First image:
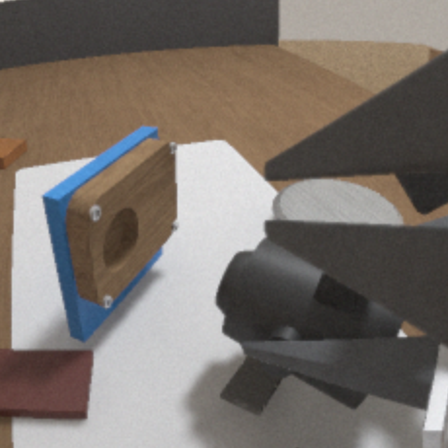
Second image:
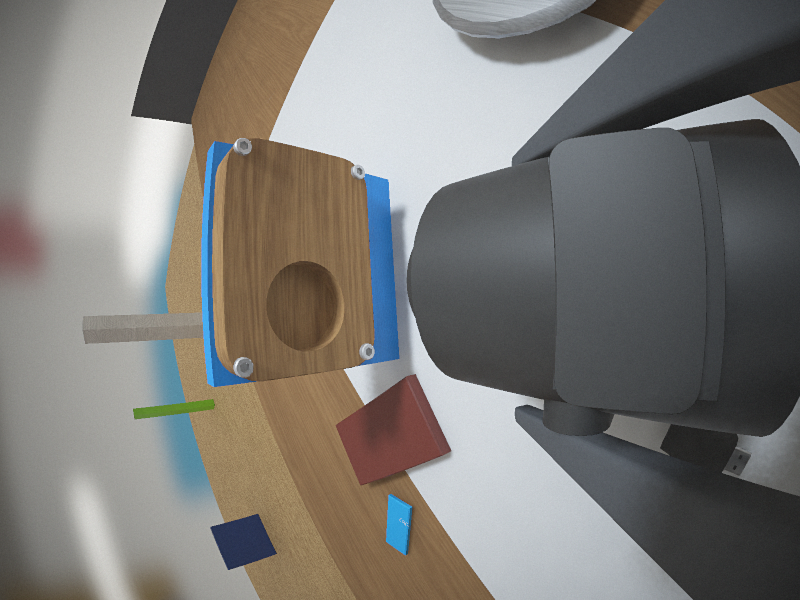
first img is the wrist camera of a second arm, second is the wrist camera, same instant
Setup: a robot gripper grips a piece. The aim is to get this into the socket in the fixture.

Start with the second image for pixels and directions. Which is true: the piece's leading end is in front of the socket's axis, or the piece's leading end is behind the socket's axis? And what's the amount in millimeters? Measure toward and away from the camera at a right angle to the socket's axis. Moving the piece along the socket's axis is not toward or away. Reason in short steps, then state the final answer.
The second image: tip at [439, 282], socket at [307, 306]
The first image: tip at [229, 278], socket at [121, 239]
Let g be the gap along the axis, d the offset away from the second image's camera, and s the offset downward in the second image
s ≈ -2.1 mm
In the second image it looks 32.9 mm out along the axis: 0.5 g + 0.87 d + 0.01 s = 32.9
In the first image it looks 50.9 mm out along the axis: 0.88 g + 0.34 d - 0.33 s = 50.9
Solving: g = 54.5 mm, d = 6.5 mm
=> behind, 6.5 mm

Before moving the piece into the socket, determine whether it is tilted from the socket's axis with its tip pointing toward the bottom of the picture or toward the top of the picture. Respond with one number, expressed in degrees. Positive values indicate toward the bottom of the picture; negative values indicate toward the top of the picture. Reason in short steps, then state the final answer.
Tip at [439, 282]
50 mm back along its center line: [648, 278]
If it were straight, that would be at [646, 255]
The difference has a component of 22.9 px toward the bottom of the picture
At about 5.31 px/mm, that's 22.9 / 5.31 = 4.3 mm
Its back end leans asin(4.3 / 50) = 5° that way, so its tip points toward the top of the picture
=> -5

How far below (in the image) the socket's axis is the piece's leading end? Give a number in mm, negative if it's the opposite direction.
-2.1

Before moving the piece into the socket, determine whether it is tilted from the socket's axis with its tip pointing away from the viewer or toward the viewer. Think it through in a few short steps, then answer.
If it were straight, the piece would be seen about 51° from end-on
It's seen about 57° from end-on
Its back end leans 57 - 51 = 6° away from the viewer, so its tip points toward the viewer
=> toward
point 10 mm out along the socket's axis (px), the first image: [139, 245]
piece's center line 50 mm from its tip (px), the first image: [331, 323]
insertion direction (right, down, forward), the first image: [-0.84, -0.22, 0.50]
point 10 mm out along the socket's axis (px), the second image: [322, 304]
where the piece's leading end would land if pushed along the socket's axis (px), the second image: [322, 298]
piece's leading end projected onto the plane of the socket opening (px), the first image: [125, 247]

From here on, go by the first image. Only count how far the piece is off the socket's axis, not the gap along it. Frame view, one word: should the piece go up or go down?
up
